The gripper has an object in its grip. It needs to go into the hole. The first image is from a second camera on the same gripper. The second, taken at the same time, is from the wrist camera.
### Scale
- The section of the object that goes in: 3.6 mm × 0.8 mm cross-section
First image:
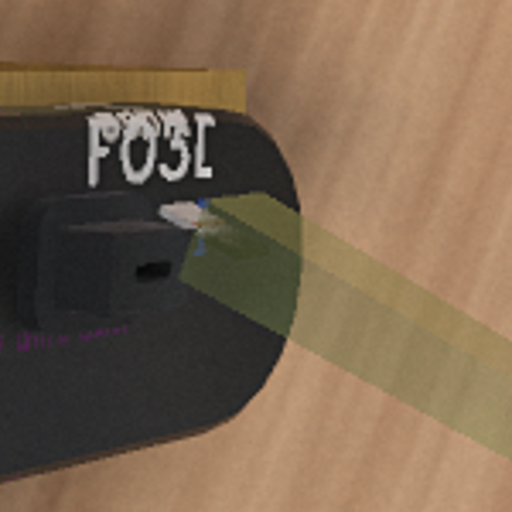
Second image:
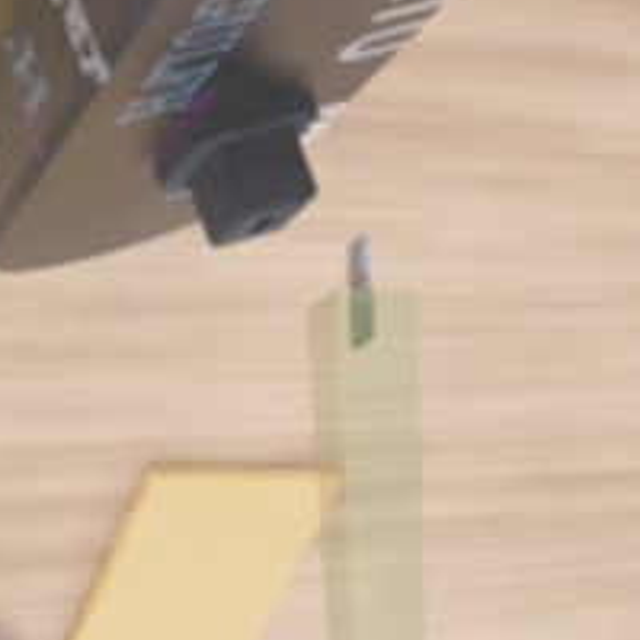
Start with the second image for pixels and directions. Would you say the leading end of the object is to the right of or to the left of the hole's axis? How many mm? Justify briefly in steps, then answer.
Tip at [358, 240], hole at [265, 223]
Gap along the axis ≈ 3.6 mm
Pushed straight in, it lands at [340, 194]
Its miss has a component of 80.8 px to the right
Scale that way ≈ 14.07 px/mm
Offset = 80.8 / 14.07 = 5.7 mm
Final answer: 5.7 mm right
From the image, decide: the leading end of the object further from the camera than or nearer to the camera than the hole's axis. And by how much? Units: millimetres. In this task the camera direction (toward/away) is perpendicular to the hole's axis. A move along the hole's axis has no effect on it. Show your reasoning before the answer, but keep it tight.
The second image: tip at [358, 240], hole at [265, 223]
The first image: tip at [174, 208], hole at [154, 271]
Let g be the gap along the axis, d the offset away from the second image's camera, and s the offset to the right in the second image
s ≈ 5.7 mm
In the second image it looks 3.4 mm out along the axis: 0.98 g + 0.18 d = 3.4
In the first image it looks -4.6 mm across the axis (down is positive): -0.55 d - 0.83 s = -4.6
Solving: g = 3.5 mm, d = -0.2 mm
Final answer: 0.2 mm nearer
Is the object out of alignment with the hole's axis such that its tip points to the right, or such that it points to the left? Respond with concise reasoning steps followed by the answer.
Tip at [358, 240]
20 mm back along its center line: [370, 519]
If it were straight, that would be at [459, 505]
The difference has a component of 87.5 px to the left
At about 14.45 px/mm, that's 87.5 / 14.45 = 6.1 mm
Its rear end leans asin(6.1 / 20) = 18° that way, so its tip points to the right
Final answer: right
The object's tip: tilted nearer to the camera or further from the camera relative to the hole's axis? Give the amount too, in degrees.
9° further
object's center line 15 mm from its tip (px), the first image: [336, 301]
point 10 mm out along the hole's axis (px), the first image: [267, 286]
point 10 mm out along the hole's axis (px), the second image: [314, 354]
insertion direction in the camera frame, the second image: [-0.35, -0.93, 0.10]
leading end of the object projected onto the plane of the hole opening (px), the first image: [135, 203]
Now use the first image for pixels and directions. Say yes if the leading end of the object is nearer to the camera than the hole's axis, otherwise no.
yes
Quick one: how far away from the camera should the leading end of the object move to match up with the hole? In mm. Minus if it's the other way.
3.4
